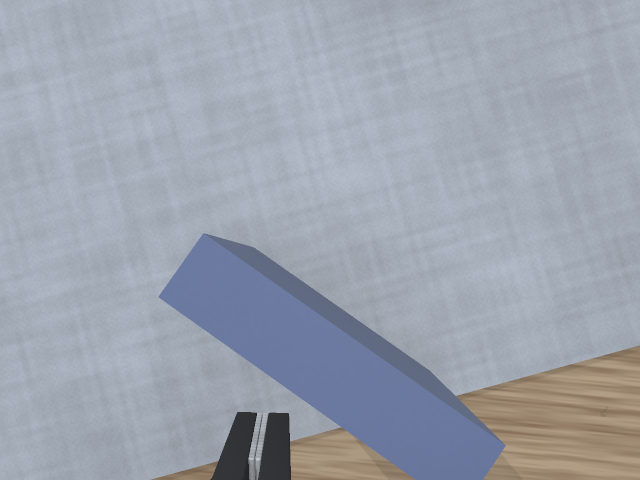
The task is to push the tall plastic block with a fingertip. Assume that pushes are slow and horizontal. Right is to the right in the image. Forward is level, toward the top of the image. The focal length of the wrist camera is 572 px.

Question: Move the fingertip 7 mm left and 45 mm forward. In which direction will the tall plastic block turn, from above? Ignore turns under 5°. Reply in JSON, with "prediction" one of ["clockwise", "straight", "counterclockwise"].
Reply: {"prediction": "clockwise"}
